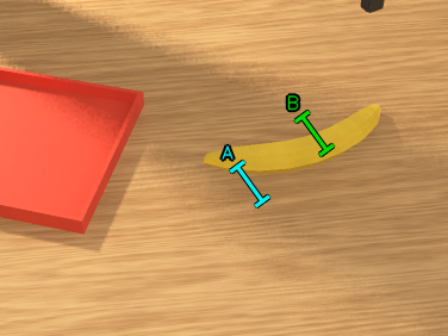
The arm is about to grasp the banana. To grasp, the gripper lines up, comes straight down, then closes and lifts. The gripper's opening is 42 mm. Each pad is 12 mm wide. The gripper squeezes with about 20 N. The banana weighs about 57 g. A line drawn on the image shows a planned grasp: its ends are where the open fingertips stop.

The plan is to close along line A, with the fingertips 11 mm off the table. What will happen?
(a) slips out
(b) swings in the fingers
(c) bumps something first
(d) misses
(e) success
c
